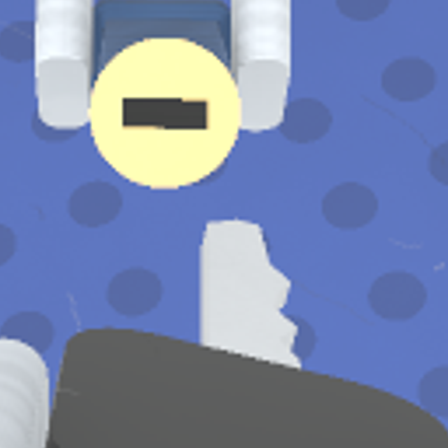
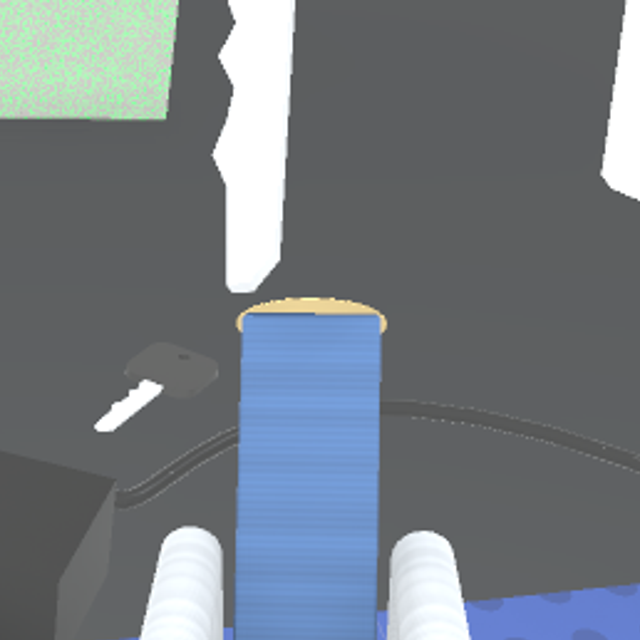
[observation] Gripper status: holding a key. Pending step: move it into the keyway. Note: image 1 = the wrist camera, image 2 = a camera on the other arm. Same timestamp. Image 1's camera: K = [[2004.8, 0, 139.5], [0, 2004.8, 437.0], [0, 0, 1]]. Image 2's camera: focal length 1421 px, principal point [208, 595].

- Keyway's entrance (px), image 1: [165, 113]

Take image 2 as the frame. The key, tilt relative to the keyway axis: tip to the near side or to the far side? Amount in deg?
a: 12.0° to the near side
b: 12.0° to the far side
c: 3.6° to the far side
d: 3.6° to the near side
d
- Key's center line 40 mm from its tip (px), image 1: [254, 415]
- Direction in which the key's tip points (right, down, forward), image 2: [-0.07, 0.98, -0.21]
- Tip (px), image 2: [239, 288]

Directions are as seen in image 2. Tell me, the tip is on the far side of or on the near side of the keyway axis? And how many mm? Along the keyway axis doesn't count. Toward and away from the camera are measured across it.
Far side, 8.9 mm

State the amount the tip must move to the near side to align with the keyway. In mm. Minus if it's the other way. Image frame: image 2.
+8.9
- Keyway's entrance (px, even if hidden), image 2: [311, 325]
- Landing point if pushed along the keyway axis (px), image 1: [240, 215]

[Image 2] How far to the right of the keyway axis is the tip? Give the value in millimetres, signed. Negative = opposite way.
-6.4

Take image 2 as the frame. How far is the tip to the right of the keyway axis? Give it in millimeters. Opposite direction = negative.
-6.4

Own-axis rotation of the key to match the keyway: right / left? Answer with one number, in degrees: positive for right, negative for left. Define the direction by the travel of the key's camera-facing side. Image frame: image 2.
+13.2
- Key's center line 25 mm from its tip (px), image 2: [255, 44]
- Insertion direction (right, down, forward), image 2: [-0.03, 0.99, -0.15]
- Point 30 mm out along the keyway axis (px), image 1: [169, 188]
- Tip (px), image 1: [244, 233]
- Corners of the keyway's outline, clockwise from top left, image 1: [121, 98], [208, 99], [207, 129], [121, 128]
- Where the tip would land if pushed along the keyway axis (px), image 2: [237, 356]
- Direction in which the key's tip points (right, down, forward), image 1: [0.03, -0.39, 0.92]

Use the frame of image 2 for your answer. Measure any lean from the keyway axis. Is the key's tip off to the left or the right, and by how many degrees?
The left, 1.8°
